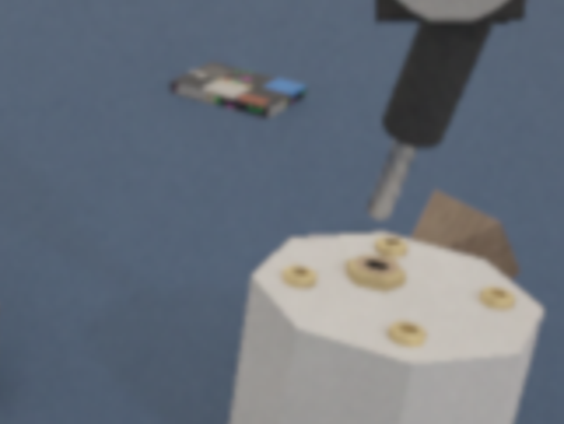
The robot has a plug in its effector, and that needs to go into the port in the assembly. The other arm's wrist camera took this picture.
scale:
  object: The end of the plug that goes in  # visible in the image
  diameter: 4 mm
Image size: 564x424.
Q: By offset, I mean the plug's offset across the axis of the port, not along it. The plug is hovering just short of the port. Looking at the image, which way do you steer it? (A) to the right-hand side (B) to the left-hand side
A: A

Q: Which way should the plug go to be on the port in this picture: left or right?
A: right

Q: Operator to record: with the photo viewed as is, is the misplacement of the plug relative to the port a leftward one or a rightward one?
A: Leftward

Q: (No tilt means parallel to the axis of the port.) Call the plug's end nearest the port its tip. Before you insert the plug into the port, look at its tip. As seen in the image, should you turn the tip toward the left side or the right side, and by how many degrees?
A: The right side, 9 degrees

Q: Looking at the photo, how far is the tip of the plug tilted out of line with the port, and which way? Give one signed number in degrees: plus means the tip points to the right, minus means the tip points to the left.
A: -9°

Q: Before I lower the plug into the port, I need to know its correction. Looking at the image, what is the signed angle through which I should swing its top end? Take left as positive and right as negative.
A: 9°

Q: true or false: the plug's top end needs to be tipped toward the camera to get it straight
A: false
